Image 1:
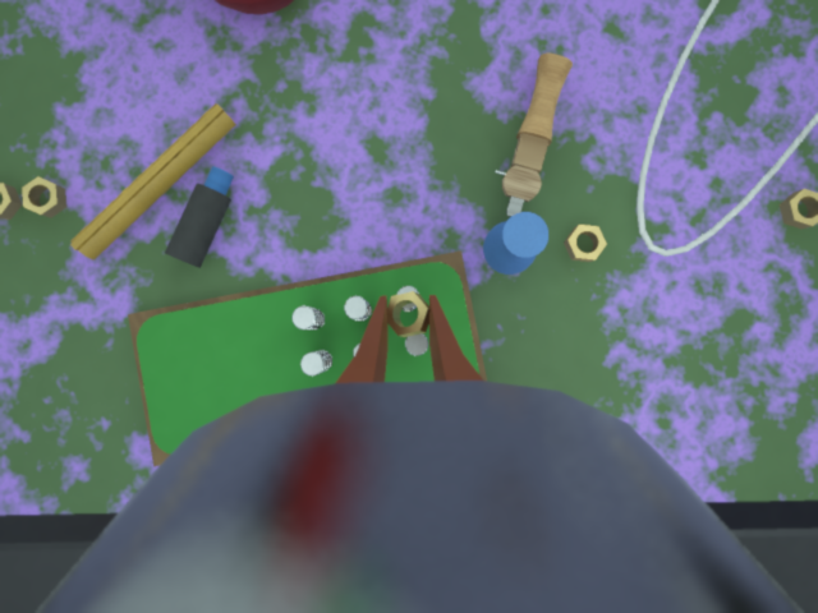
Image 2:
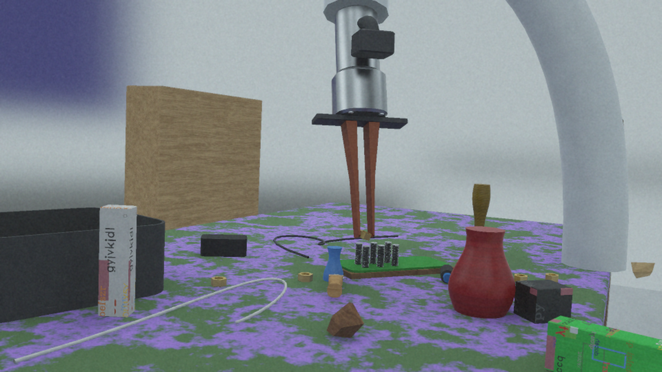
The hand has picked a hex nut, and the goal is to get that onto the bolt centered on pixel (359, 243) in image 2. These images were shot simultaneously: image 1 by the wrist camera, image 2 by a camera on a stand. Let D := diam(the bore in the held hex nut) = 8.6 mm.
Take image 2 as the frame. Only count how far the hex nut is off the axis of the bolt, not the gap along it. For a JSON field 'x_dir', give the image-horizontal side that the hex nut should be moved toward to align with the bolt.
left
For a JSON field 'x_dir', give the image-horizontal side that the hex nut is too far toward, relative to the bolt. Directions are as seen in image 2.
right
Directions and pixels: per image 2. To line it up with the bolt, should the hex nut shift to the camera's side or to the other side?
the other side
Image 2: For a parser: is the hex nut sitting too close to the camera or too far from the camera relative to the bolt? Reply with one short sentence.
It is too close to the camera.
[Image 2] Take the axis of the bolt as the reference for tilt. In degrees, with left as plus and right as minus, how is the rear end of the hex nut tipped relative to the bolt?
-19°
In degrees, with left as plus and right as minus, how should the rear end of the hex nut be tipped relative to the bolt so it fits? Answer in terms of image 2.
+19°
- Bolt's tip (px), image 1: x=416, y=344
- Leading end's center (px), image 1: x=412, y=315
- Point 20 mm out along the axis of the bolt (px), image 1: x=417, y=345
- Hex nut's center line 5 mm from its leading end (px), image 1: x=407, y=314
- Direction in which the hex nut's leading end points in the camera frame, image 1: [0.32, 0.13, 0.94]
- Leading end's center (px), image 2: x=363, y=238
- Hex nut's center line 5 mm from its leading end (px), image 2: x=365, y=233
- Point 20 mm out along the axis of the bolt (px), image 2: x=360, y=224
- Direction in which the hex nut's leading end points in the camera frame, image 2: [-0.38, 0.92, 0.08]
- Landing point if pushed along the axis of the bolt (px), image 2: x=363, y=244
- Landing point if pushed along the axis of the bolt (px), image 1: x=412, y=316
